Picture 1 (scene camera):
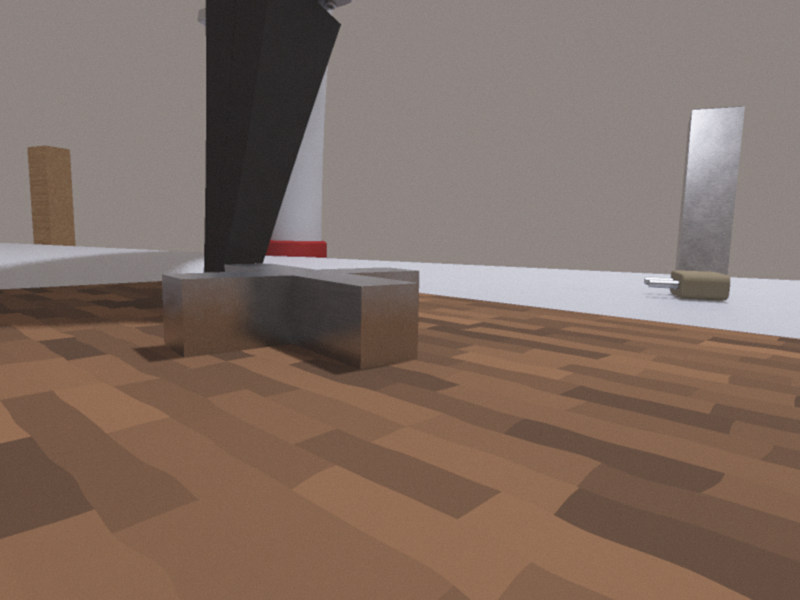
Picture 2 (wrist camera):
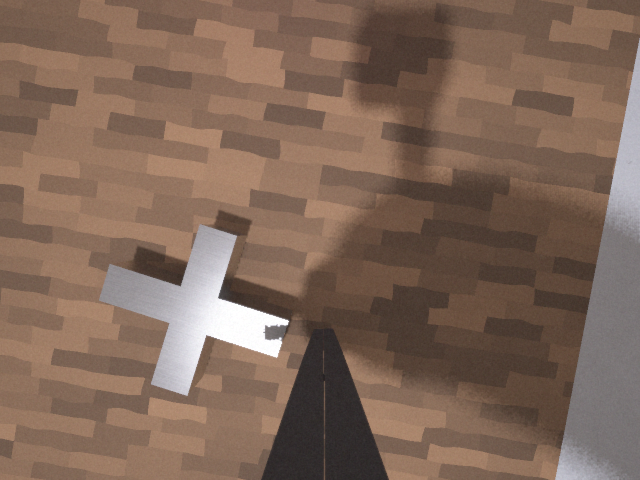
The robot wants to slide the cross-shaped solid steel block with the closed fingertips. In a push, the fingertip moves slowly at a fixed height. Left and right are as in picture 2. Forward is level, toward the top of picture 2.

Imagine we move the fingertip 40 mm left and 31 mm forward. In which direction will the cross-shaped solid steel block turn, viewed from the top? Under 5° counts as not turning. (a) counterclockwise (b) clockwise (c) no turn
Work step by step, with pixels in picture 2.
The push goes from (323, 343) to (242, 280).
In picture 2, it goes mostly left.
The center of mass is at (201, 305).
The push's line passes above the center of mass.
Pushing left, above the center of mass, turns it counterclockwise.
Answer: a
